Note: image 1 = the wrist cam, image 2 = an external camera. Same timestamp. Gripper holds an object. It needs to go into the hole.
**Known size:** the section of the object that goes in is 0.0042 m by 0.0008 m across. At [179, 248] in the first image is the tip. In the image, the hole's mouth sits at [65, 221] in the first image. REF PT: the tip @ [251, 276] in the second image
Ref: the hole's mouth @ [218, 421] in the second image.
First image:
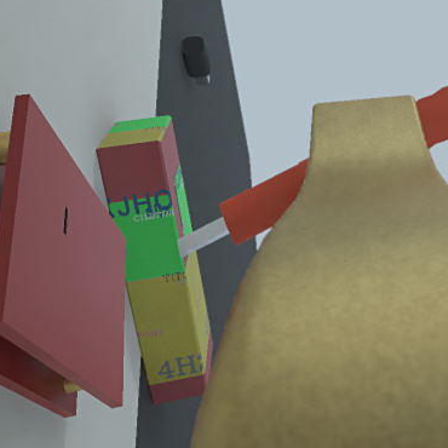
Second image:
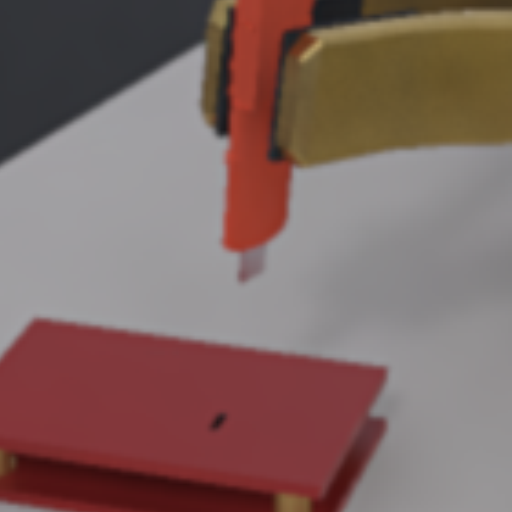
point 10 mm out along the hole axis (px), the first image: [130, 211]
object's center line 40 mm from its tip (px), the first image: [401, 135]
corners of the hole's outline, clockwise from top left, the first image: [65, 207], [67, 210], [66, 234], [63, 232]
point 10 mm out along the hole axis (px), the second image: [217, 356]
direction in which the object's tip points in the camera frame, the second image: [-0.08, 0.66, 0.75]
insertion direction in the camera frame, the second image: [-0.01, 0.86, 0.51]
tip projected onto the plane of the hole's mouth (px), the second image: [251, 393]
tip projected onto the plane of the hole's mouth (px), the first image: [57, 268]
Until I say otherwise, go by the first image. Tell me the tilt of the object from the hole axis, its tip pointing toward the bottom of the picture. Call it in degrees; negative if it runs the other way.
+18.8
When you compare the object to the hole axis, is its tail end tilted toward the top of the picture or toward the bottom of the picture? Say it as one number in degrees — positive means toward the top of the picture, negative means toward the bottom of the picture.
+18.8
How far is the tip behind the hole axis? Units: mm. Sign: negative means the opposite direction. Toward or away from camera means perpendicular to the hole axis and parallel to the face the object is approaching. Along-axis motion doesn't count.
-5.7
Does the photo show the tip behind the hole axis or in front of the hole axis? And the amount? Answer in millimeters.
in front, 5.7 mm
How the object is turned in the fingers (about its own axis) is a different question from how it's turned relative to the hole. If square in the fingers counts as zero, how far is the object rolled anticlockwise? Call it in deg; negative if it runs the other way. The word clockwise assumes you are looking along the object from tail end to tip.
-1.1
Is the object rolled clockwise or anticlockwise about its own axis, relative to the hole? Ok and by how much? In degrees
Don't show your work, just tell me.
clockwise, 30.0°
